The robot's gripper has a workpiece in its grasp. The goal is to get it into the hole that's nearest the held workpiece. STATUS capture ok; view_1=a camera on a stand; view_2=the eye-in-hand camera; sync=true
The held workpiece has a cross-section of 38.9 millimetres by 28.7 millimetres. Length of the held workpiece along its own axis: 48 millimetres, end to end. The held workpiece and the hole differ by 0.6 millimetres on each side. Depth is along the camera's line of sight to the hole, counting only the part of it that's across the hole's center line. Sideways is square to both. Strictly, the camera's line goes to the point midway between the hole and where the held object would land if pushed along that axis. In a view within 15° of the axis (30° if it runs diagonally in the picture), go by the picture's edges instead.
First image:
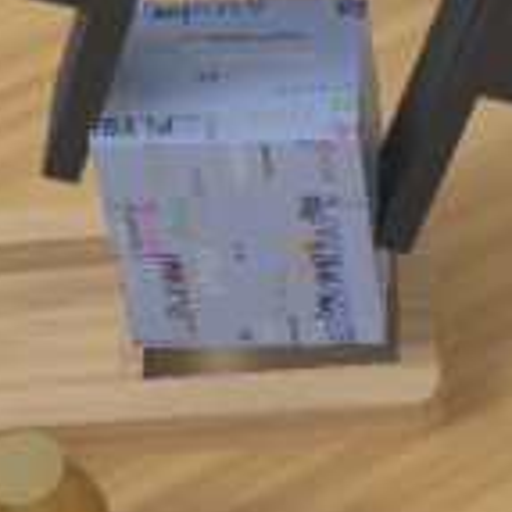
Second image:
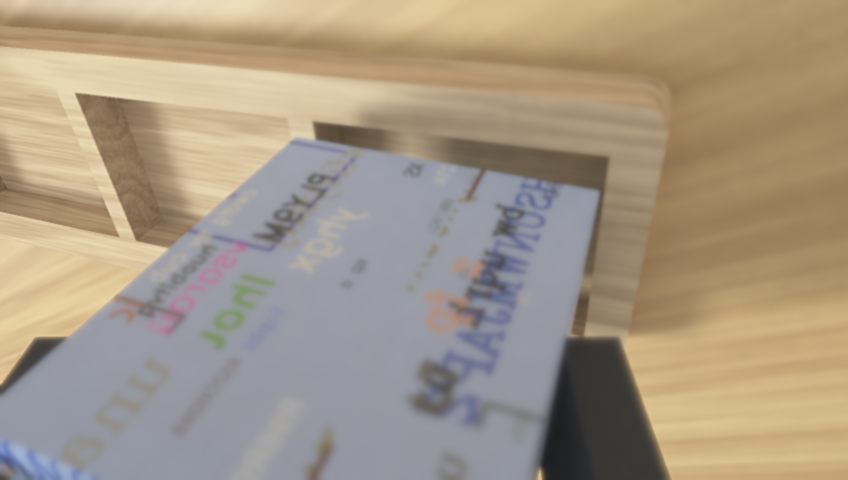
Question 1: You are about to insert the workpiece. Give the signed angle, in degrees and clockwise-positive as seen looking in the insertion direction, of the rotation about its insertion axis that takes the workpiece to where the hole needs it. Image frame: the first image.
-3°

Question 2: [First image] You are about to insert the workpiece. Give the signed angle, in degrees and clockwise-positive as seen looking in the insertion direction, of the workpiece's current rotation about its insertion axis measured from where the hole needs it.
+3°

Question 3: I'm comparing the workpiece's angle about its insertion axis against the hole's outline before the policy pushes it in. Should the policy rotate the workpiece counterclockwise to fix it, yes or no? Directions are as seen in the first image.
Yes.
